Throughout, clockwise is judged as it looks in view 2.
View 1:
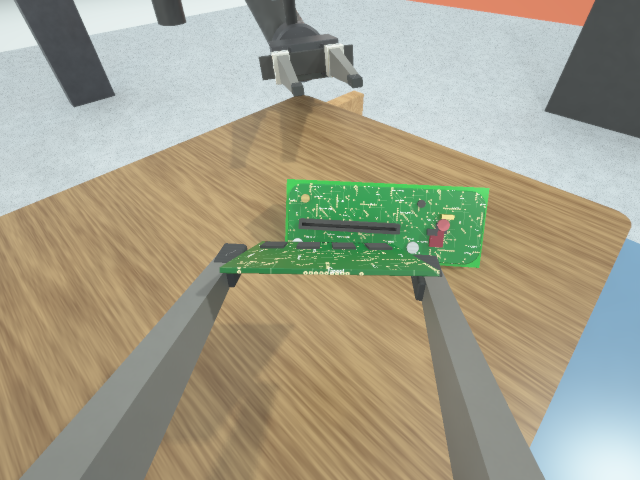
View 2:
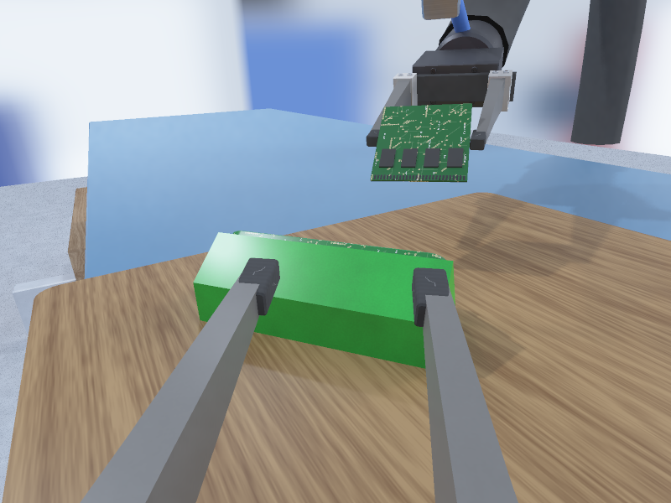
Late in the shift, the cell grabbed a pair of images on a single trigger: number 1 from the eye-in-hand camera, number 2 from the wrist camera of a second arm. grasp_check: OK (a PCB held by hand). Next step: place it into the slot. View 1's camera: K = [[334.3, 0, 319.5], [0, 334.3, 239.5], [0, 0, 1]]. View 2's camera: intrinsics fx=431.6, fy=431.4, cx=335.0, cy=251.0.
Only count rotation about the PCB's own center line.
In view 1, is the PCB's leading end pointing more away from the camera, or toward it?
away
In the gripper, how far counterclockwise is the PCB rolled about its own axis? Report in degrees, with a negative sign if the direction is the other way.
-2
